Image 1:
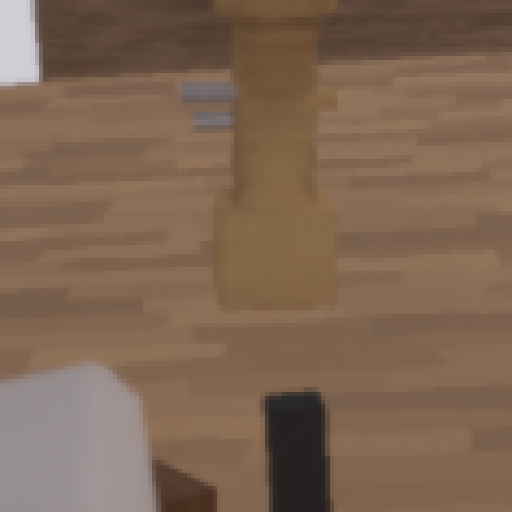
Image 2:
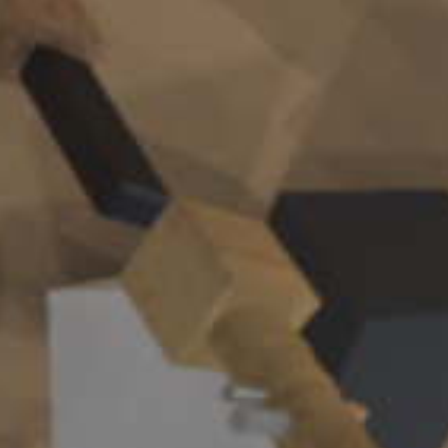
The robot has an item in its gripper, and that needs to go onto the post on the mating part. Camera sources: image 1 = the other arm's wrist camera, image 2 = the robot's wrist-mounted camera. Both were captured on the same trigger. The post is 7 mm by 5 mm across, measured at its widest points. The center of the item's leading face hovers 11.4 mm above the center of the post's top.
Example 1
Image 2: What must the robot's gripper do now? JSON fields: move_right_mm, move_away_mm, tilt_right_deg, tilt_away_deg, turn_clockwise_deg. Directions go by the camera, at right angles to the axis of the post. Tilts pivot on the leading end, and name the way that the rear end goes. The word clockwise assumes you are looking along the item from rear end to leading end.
{"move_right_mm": -2.8, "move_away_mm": 3.4, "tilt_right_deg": -2, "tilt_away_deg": -3, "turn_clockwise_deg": -1}
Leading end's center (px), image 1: (273, 296)
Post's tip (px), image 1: (293, 396)
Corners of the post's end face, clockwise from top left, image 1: (268, 393), (314, 389), (319, 399), (272, 403)
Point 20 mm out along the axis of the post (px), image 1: (284, 234)
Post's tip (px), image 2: (138, 210)
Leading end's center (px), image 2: (192, 250)
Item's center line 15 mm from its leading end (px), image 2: (263, 355)
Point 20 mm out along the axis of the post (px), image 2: (215, 339)
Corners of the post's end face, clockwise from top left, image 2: (126, 192), (166, 204), (149, 228), (109, 216)
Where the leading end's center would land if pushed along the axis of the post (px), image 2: (148, 178)
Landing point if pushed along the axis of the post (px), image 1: (278, 386)

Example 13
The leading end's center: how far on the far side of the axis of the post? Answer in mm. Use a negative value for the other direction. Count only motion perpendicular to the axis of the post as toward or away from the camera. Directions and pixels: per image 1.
4

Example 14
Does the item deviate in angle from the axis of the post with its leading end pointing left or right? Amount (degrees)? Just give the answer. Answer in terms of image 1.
4 degrees left
